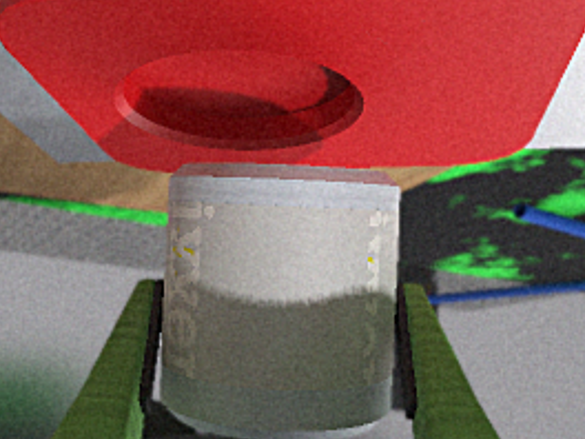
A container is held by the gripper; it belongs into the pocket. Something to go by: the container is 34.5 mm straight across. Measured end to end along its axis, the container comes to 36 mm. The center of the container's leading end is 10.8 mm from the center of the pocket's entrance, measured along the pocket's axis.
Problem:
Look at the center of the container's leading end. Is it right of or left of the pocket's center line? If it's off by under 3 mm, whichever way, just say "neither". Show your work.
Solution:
Leading end at [284, 169], pocket at [238, 107]
Gap along the axis ≈ 10.8 mm
Pushed straight in, it lands at [285, 103]
Its miss has a component of 46.3 px right
Scale that way ≈ 6.42 px/mm
Offset = 46.3 / 6.42 = 7.2 mm
So: right
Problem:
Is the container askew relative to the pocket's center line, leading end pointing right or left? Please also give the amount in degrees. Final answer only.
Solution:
right, 1°
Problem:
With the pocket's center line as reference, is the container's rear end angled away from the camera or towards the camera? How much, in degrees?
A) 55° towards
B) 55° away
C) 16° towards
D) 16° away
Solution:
D
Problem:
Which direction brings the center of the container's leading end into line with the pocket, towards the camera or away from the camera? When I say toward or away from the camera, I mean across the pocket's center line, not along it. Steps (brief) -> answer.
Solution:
Leading end at [284, 169], pocket at [238, 107]
Gap along the axis ≈ 10.8 mm
Pushed straight in, it lands at [285, 103]
Its miss has a component of 5.2 px towards the camera
Scale that way ≈ 2.55 px/mm
Offset = 5.2 / 2.55 = 2.0 mm
So: away
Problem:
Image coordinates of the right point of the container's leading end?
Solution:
[385, 173]
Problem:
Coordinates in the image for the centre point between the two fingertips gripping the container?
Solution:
[278, 287]
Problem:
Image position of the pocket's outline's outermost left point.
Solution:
[123, 105]
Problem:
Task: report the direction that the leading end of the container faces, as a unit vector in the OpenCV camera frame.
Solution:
[0.04, -1.00, 0.01]
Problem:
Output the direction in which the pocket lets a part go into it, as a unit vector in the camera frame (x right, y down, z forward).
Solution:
[0.02, -0.96, 0.29]
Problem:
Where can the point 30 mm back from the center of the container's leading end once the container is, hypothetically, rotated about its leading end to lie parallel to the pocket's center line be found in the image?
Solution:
[281, 372]
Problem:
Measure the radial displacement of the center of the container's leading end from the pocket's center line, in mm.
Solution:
7.5 mm
